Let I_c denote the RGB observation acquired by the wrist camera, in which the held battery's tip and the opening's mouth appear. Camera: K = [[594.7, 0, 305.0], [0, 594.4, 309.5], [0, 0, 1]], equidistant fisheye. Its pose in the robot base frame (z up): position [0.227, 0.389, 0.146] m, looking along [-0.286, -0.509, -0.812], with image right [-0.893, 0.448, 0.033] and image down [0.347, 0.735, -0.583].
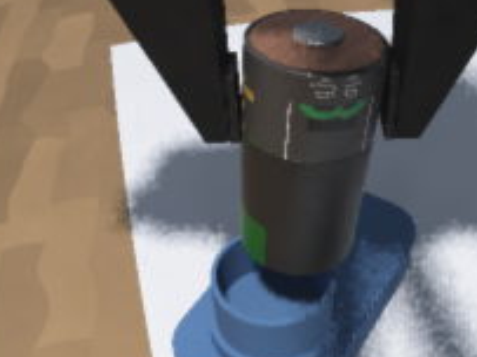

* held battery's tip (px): (297, 233)
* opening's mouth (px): (273, 272)
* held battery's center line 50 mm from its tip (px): (317, 37)
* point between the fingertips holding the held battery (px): (312, 126)
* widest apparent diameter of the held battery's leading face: 112 px
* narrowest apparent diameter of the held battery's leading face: 80 px
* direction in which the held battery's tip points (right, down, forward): [-0.08, 0.59, 0.80]
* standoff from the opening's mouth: 7.3 mm
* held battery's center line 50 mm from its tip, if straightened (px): (303, 39)
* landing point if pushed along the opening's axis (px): (296, 253)
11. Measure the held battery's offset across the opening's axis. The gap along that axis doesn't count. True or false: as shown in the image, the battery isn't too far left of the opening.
True
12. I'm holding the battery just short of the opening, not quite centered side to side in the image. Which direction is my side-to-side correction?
Leftward.
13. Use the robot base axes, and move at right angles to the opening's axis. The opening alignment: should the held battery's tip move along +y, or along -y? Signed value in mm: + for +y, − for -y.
+2.9
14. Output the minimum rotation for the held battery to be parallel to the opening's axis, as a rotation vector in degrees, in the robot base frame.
[0, 3, 0]
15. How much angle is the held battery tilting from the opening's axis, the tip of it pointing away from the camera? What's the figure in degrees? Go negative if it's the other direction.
-1
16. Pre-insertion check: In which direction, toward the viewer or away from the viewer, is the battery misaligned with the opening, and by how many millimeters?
Away from the viewer, 5.8 mm
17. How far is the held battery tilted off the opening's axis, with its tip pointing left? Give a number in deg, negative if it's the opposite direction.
+3
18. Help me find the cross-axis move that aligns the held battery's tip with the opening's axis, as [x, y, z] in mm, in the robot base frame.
[7.5, 2.9, 0.0]
